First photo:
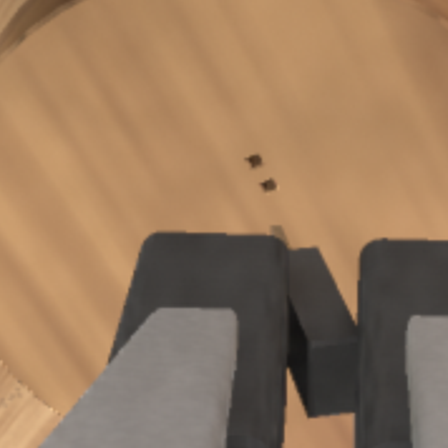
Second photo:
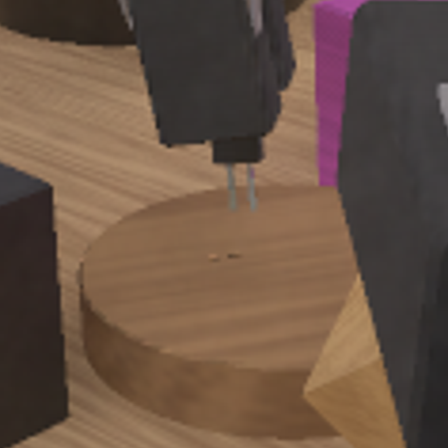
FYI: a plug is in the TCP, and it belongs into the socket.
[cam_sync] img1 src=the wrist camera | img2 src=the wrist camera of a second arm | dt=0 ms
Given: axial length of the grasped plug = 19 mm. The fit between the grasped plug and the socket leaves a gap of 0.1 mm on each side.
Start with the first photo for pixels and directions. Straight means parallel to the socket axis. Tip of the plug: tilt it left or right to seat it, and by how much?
Right by 14°
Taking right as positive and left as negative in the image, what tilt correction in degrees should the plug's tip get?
14°
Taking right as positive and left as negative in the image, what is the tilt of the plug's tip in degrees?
-14°
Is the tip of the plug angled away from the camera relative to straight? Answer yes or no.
yes
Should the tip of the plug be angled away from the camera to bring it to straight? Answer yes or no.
no
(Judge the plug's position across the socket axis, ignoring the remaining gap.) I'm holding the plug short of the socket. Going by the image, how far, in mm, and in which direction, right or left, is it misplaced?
1.5 mm, right
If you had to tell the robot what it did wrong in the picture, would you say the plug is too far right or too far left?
I'd say it's too far right.
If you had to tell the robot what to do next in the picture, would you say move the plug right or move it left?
I'd say move it left.
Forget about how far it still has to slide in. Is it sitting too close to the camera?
No
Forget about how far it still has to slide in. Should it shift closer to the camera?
Yes
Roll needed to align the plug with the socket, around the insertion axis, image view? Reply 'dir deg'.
ccw 26
